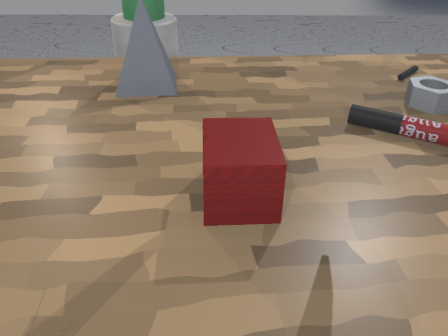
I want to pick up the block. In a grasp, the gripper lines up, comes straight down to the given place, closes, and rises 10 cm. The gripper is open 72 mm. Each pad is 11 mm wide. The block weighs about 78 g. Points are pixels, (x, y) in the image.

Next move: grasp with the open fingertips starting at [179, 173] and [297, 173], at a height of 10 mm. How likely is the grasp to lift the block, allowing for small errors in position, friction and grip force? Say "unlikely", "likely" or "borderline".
likely
